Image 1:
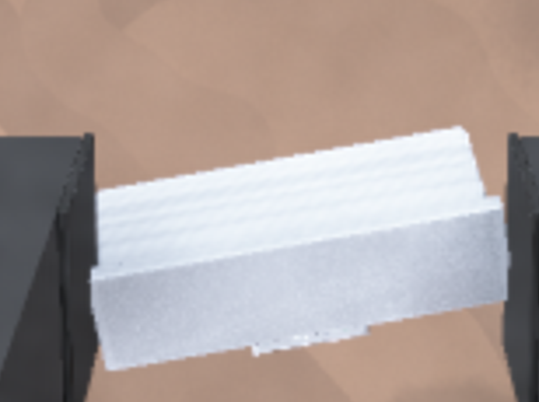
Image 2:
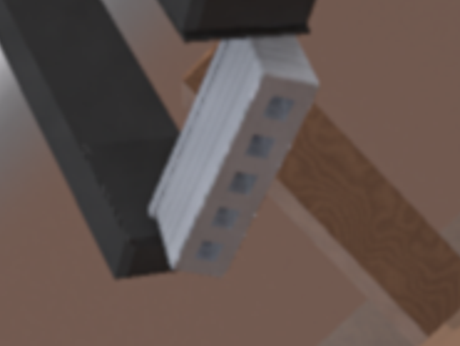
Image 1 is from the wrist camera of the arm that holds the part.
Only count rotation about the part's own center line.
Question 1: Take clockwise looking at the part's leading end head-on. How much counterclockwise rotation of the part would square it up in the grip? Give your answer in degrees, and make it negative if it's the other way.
8.5

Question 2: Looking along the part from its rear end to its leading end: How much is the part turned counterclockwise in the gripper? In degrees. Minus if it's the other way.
8.5

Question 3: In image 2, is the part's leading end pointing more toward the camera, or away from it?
Toward
